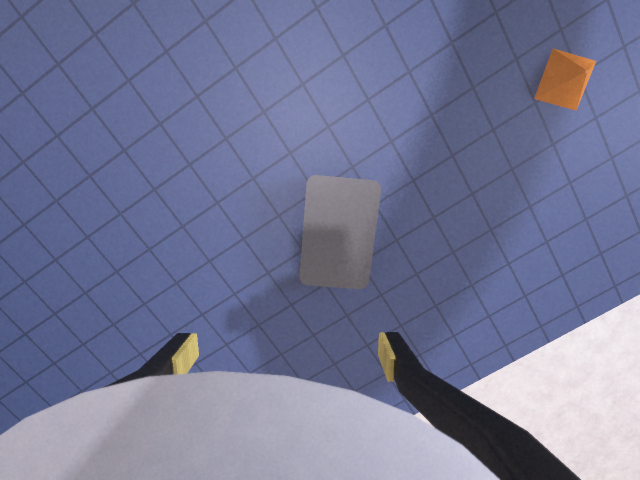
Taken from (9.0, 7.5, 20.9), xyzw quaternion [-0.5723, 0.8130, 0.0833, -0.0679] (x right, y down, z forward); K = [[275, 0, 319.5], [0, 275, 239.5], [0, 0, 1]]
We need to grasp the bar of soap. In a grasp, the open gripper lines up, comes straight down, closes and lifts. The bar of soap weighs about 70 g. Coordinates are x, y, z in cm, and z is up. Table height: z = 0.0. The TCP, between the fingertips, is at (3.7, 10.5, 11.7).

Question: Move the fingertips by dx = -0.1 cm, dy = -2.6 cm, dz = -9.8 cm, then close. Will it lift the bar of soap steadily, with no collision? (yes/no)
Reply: yes

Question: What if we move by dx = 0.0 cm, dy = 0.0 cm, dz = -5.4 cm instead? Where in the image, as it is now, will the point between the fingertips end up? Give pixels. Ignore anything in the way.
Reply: (298, 287)

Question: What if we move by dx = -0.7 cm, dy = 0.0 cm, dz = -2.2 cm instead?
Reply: (299, 328)
